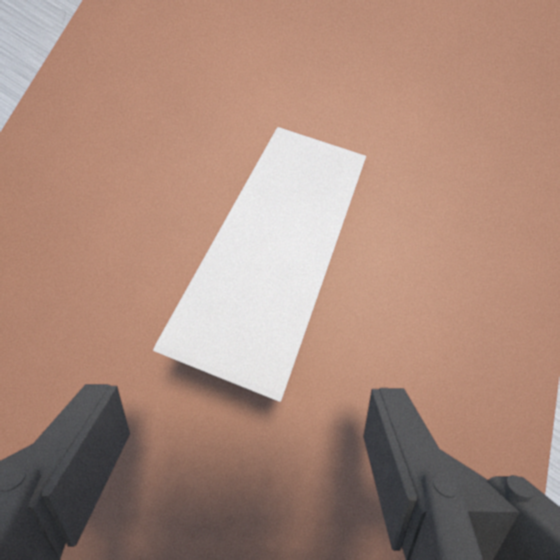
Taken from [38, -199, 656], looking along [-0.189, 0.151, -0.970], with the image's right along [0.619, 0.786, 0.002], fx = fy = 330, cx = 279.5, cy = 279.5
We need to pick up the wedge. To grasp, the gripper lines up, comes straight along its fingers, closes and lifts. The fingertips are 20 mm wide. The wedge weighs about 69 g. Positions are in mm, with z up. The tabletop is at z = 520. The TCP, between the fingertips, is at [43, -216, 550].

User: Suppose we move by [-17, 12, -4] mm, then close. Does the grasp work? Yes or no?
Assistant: Yes

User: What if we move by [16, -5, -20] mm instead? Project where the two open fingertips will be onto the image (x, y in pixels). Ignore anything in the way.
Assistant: [163, 450] and [373, 452]

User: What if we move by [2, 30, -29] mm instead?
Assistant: [224, 354] and [406, 356]
